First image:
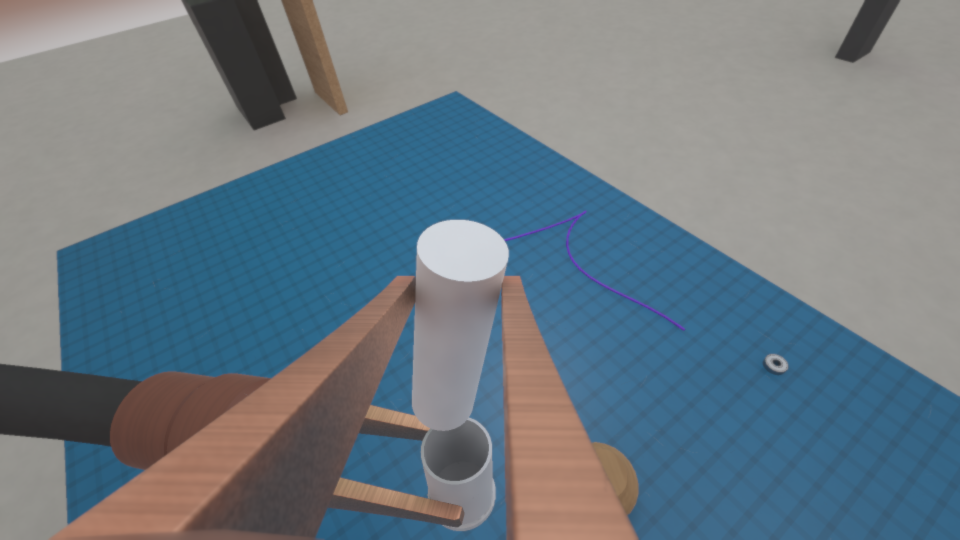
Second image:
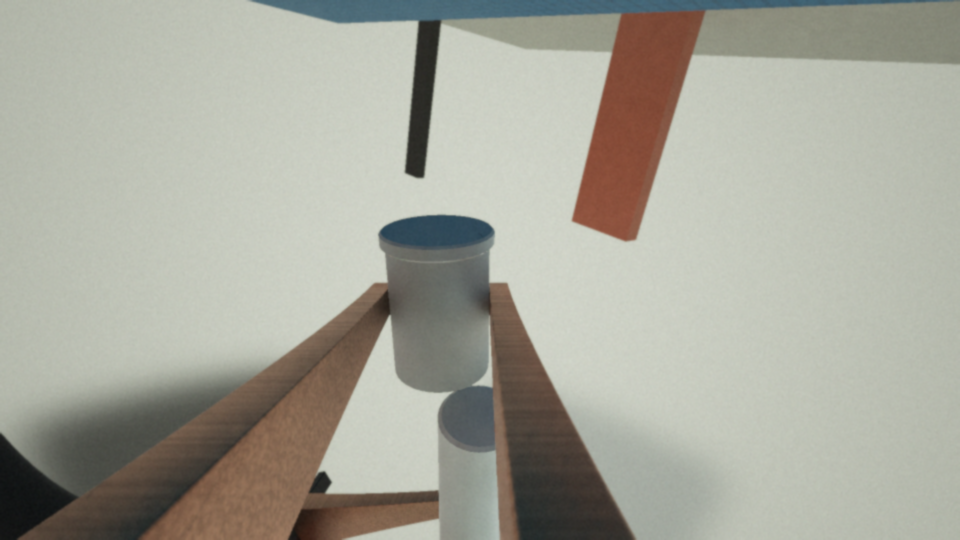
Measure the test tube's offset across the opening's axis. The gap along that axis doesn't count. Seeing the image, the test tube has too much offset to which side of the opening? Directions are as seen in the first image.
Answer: The left
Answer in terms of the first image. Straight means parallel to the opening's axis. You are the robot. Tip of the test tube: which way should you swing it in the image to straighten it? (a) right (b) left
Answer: a
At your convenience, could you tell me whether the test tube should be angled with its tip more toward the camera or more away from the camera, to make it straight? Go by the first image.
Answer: Toward
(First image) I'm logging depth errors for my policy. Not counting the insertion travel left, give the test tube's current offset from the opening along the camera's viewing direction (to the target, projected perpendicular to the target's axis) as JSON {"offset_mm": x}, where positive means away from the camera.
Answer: {"offset_mm": 16}
